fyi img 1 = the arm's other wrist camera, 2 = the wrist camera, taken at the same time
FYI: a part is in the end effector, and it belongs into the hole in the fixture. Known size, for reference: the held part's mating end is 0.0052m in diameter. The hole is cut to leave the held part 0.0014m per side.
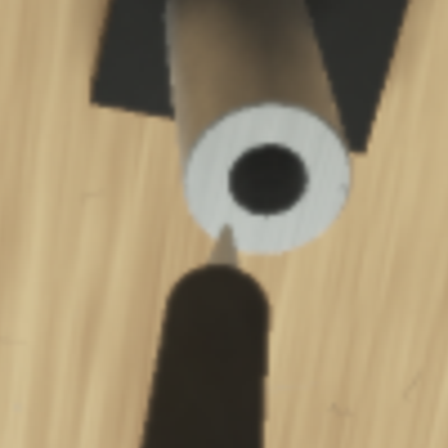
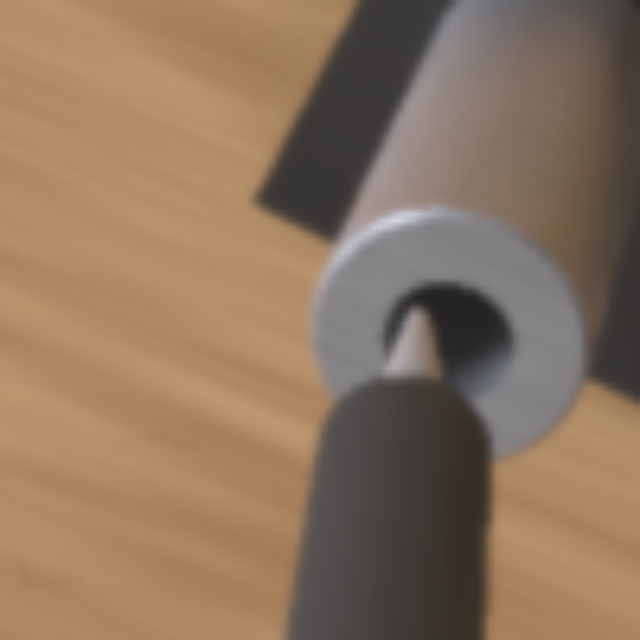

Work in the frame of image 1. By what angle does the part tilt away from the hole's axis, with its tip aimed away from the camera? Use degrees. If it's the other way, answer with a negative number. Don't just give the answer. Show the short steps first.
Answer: Tip at [227, 229]
30 mm back along its center line: [211, 364]
If it were straight, that would be at [252, 400]
The difference has a component of 40.5 px towards the camera
At about 10.53 px/mm, that's 40.5 / 10.53 = 3.8 mm
Its tail end leans asin(3.8 / 30) = 7° that way, so its tip points away from the camera
Answer: 7
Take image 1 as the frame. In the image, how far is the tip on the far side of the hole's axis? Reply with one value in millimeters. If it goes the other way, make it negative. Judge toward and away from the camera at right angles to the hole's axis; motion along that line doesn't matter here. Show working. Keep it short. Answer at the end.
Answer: Image 1: tip at [227, 229], hole at [268, 180]
Image 2: tip at [418, 319], hole at [448, 342]
Let g be the gap along the axis, d the offset away from image 1's camera, and s the offset to the right in image 1
s ≈ -4.8 mm
In image 1 it looks 3.8 mm out along the axis: 0.45 g + 0.89 d + 0.02 s = 3.8
In image 2 it looks -2.0 mm across the axis (right is positive): -0.97 d + 0.25 s = -2.0
Solving: g = 7.0 mm, d = 0.8 mm
Answer: 0.8
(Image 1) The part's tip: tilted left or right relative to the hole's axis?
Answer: right
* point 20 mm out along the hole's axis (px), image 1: [288, 279]
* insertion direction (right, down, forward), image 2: [0.14, -0.35, 0.93]
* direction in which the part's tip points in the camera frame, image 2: [0.00, -0.27, 0.96]
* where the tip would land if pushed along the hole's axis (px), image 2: [439, 267]
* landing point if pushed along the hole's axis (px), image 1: [222, 196]
